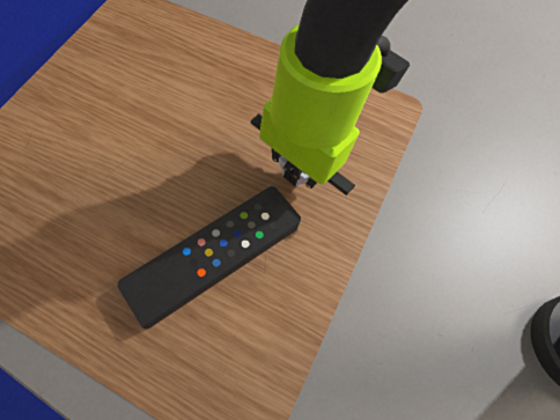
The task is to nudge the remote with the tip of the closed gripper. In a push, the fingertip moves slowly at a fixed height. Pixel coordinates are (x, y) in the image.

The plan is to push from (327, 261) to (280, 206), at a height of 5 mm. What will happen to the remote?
It slides, and turns counterclockwise by about 25° (seen from above).
